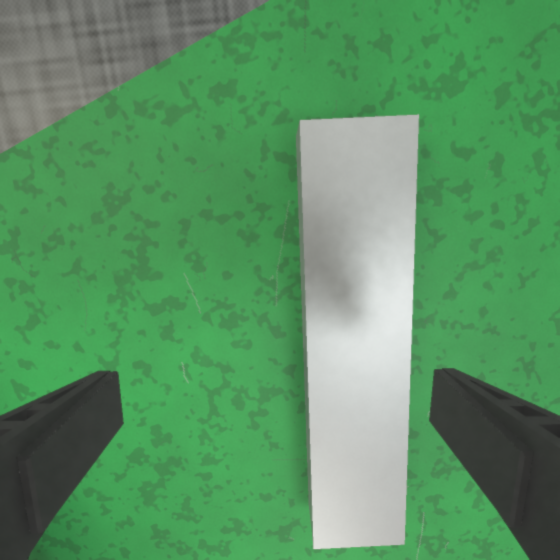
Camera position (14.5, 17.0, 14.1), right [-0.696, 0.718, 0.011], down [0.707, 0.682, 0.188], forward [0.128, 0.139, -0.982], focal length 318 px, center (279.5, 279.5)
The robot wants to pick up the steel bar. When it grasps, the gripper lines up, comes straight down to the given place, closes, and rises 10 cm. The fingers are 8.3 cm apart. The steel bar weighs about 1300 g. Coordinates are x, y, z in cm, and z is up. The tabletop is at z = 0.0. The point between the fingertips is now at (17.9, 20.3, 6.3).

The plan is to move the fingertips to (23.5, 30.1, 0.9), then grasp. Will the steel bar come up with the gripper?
No.

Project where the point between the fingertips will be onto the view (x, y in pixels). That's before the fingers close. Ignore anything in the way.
(339, 534)

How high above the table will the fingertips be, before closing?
0.9 cm

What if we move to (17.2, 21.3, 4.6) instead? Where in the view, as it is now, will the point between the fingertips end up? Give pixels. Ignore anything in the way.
(313, 372)

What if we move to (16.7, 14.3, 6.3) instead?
(131, 205)

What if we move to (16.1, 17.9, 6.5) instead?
(258, 289)

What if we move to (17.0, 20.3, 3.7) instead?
(294, 337)
